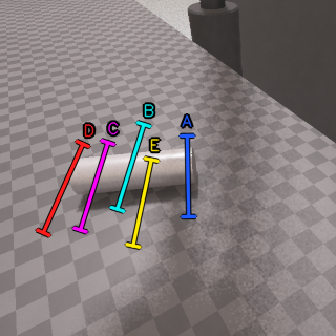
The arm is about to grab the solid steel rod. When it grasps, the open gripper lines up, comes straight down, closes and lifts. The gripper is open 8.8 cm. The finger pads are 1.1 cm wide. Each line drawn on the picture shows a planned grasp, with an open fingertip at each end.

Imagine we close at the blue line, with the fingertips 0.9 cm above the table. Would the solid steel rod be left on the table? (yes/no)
no
